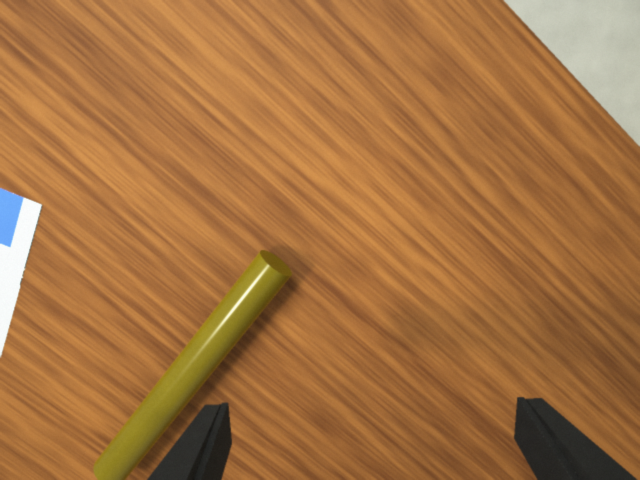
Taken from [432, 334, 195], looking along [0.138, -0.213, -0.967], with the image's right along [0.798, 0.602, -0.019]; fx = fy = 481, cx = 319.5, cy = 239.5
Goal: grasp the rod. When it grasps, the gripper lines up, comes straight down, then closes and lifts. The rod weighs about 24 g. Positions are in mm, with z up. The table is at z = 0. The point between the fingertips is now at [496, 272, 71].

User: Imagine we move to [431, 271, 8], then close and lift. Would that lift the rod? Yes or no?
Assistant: No

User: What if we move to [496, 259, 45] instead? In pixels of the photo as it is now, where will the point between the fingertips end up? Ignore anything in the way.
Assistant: [342, 400]

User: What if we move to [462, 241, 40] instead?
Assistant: [237, 378]

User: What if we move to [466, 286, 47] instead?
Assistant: [323, 297]
